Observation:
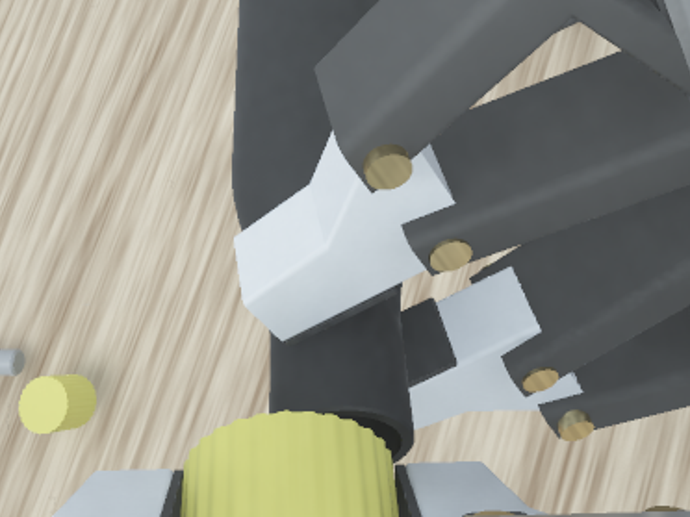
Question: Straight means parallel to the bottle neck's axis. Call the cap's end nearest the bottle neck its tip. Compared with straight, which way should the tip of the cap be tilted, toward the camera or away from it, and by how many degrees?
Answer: Toward the camera, 4°
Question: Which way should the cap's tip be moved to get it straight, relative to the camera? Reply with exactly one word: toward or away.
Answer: toward
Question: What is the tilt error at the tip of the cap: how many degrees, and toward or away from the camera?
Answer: 4° away from the camera
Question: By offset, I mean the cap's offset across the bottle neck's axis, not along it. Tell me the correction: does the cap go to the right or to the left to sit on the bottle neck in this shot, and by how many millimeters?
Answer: To the right, 6.1 millimeters
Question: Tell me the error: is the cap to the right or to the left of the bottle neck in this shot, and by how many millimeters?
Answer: To the left, 6.1 millimeters
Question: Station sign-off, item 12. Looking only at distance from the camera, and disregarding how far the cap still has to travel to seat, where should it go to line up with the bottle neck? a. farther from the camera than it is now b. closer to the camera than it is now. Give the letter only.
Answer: b
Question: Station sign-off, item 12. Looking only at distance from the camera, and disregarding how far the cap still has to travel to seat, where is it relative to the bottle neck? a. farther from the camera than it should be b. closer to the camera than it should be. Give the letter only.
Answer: a
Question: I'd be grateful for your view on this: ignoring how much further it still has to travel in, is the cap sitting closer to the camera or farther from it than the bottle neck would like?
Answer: farther
